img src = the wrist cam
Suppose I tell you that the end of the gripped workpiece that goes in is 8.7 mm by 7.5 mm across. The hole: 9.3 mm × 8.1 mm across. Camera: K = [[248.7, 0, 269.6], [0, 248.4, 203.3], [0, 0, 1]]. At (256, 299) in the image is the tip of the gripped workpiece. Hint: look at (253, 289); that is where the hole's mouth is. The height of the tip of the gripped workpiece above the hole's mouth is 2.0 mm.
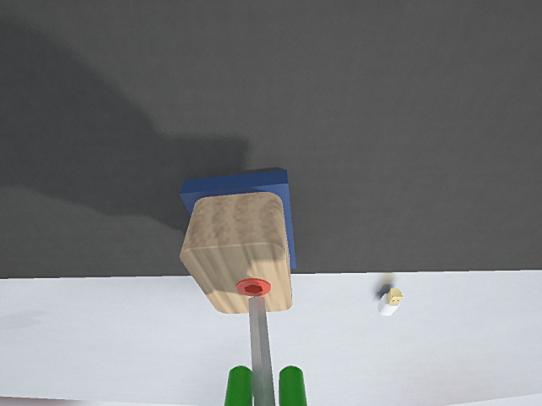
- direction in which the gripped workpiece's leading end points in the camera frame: [-0.11, -0.67, 0.73]

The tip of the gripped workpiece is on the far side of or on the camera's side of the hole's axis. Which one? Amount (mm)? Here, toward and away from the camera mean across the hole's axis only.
far side, 6.3 mm

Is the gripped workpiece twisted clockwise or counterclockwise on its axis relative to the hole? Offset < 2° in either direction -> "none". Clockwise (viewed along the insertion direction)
clockwise
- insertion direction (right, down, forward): [0.00, -0.71, 0.70]
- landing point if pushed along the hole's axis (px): (256, 295)
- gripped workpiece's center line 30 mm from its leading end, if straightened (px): (253, 376)

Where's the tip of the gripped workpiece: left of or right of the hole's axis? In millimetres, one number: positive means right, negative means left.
1.5

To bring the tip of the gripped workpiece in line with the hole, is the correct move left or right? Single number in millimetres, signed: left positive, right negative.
1.5

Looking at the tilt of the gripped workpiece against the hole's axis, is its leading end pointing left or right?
left

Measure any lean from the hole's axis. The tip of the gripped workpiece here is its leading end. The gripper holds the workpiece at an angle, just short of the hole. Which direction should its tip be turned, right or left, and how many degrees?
Right, 6 degrees
